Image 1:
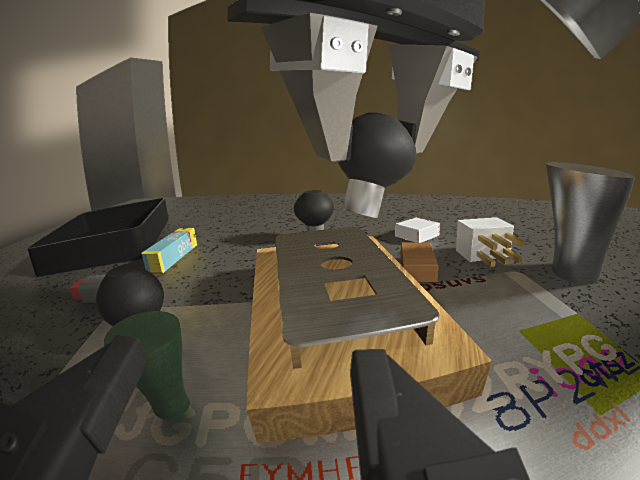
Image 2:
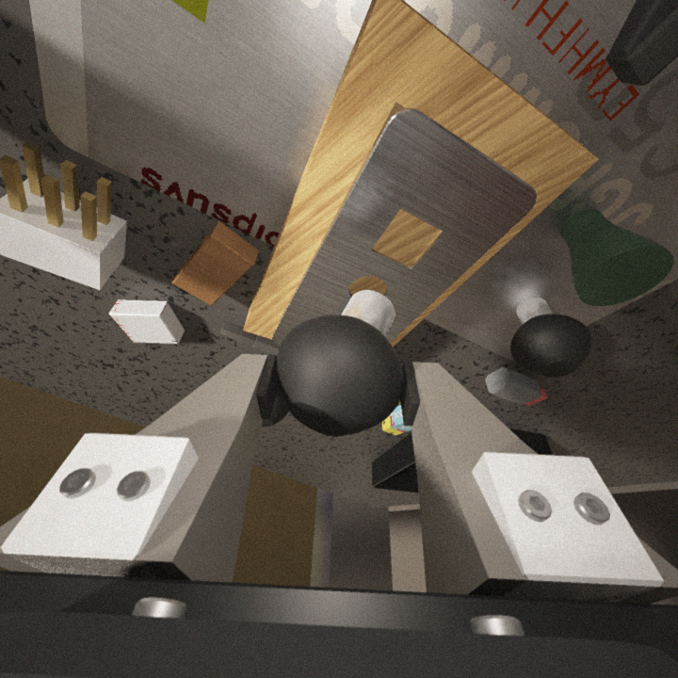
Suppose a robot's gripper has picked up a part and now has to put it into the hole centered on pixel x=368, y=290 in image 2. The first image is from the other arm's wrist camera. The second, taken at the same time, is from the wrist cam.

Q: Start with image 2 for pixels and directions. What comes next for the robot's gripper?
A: Swing the part's tail end 21° to the right and 2° further from the camera, pivoting on its tip. Move the part 1.6 mm to the left and 18.1 mm further from the camera. Then push it straight in.
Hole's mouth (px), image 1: (336, 262)
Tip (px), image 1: (359, 213)
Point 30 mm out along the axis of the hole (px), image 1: (332, 202)
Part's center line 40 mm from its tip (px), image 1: (380, 124)
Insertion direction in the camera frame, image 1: [0.07, 0.95, 0.32]
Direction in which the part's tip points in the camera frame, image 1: [-0.24, 0.97, 0.11]
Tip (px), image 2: (372, 307)
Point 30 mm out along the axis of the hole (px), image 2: (369, 346)
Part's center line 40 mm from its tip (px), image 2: (319, 411)
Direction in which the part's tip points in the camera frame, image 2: [0.40, -0.72, 0.57]
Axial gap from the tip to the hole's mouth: 27.7 mm
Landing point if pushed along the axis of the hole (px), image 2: (370, 255)
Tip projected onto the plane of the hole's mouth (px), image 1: (361, 273)

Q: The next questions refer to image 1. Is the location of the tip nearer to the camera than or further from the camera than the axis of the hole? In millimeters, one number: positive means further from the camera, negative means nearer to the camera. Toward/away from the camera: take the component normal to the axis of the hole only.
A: -14.0

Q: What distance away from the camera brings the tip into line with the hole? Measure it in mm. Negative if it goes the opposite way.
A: 14.0

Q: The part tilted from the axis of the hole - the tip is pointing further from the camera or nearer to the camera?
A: Nearer

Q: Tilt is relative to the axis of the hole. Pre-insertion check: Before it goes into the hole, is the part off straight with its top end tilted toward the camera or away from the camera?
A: Its top end is tilted 14° away from the camera.
